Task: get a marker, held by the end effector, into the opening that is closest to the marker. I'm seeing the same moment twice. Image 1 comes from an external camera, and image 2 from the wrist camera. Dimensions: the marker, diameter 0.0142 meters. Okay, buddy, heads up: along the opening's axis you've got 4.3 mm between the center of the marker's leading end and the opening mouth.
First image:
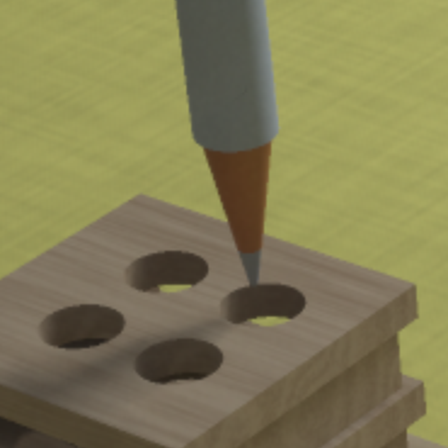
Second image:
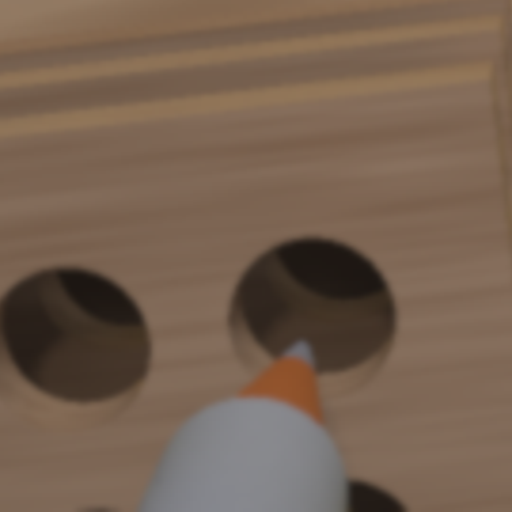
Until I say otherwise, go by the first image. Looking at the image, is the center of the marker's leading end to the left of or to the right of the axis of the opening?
Left
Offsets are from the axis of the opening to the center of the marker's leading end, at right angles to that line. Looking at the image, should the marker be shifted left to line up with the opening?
No
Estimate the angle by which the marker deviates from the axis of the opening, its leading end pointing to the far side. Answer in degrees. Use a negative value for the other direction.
0.0
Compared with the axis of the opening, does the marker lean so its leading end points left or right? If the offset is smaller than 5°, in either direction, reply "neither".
neither
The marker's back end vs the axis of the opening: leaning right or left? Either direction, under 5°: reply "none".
none
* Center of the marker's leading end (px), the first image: (253, 284)
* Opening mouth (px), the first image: (262, 304)
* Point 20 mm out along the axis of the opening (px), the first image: (250, 199)
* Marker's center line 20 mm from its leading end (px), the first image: (241, 177)
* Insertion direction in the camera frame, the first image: [0.03, 0.79, 0.61]
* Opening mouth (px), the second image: (312, 320)
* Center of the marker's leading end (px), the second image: (302, 350)
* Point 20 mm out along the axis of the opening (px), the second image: (280, 410)
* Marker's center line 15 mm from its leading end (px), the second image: (277, 419)
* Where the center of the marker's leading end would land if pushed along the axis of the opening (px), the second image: (308, 331)
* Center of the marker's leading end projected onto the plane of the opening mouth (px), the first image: (256, 306)
